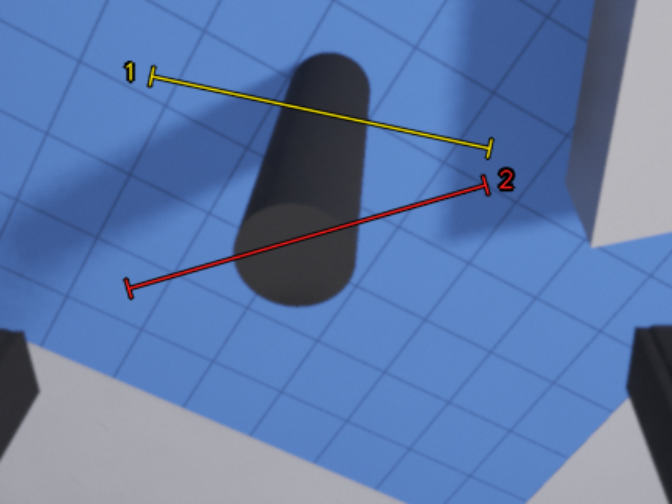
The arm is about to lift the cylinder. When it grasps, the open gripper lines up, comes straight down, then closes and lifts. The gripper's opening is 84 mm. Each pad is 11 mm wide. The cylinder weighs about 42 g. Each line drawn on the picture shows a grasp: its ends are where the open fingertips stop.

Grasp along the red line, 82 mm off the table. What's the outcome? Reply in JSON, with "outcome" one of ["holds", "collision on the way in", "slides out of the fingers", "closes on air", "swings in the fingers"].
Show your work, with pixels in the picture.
Open fingertips: (128, 288) and (485, 185)
Way in: clear.
The fingers overlap it by 11 mm from their tips.
Width at the pads: 24 mm
Once gripped, the pads press on it head-on.
Weight: about 42 g
Center of mass: (316, 156), 2 mm horizontally from the middle of where it's gripped
The pads can hold that.
Answer: {"outcome": "holds"}
